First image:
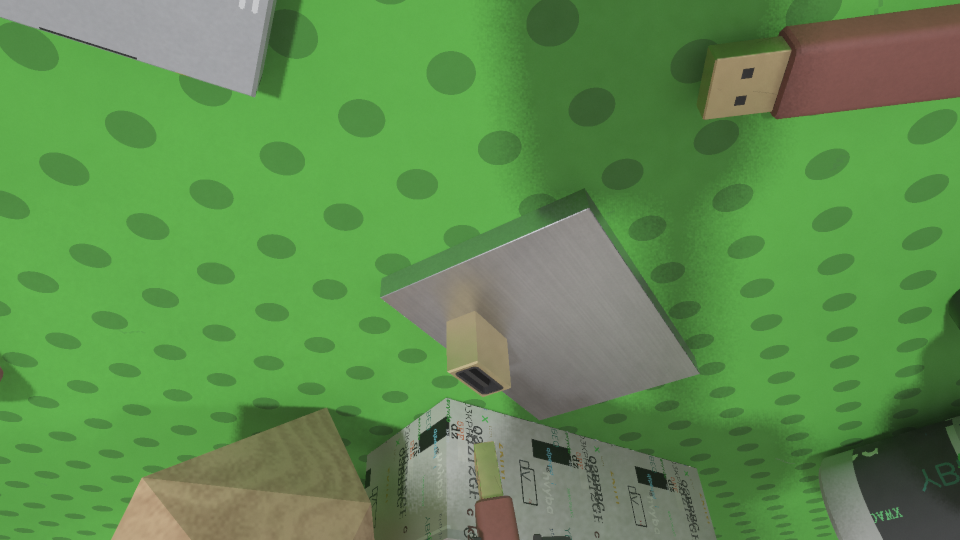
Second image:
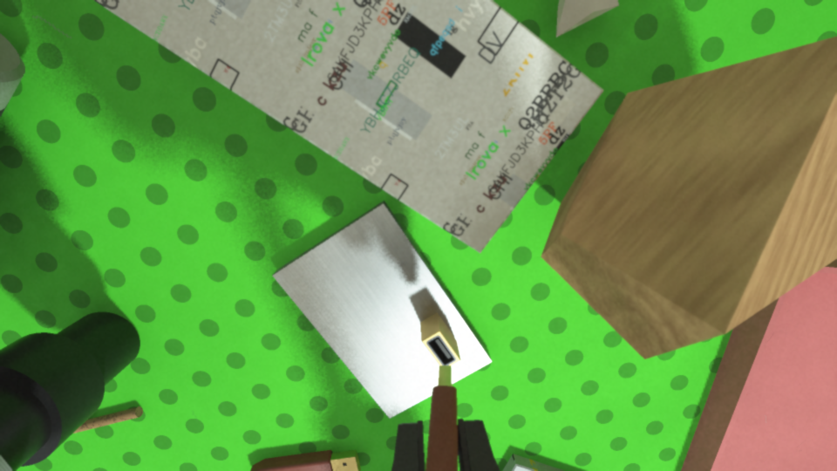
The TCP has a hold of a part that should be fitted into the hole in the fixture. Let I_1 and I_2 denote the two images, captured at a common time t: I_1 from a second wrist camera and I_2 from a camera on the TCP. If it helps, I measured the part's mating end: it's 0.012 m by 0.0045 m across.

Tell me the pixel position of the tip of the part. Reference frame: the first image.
[483, 452]
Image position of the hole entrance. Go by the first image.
[479, 381]
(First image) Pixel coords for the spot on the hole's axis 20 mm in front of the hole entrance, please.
[484, 462]
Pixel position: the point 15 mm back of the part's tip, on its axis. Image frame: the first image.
[495, 522]
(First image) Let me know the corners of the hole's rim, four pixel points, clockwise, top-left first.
[457, 373], [475, 367], [501, 388], [484, 393]
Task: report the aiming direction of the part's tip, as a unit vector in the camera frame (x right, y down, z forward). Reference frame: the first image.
[-0.15, -0.77, 0.62]
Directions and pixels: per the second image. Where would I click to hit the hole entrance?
[441, 351]
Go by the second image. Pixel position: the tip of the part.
[445, 380]
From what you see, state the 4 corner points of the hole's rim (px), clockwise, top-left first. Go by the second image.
[427, 342], [438, 336], [455, 359], [444, 365]
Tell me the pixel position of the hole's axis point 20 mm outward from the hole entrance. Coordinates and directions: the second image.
[446, 384]
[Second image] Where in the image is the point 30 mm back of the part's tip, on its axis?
[443, 449]
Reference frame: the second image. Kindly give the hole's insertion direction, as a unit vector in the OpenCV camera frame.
[-0.03, -0.29, 0.96]
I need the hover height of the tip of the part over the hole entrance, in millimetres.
17.7 mm
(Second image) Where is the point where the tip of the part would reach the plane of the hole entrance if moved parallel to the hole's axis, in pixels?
[441, 351]
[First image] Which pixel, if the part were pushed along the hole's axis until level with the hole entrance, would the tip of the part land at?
[480, 381]
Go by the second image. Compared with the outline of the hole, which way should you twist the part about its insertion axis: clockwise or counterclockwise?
Twist it counterclockwise.
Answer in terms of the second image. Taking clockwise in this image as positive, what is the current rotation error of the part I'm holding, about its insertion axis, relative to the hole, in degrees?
+31°
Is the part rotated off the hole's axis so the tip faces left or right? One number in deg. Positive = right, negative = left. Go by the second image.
6
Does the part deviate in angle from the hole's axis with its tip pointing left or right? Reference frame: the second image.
right
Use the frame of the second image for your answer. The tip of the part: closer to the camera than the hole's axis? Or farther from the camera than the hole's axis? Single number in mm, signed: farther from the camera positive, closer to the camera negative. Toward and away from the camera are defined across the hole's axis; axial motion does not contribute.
-0.1
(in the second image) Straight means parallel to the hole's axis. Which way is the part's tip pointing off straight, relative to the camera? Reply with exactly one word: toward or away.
away
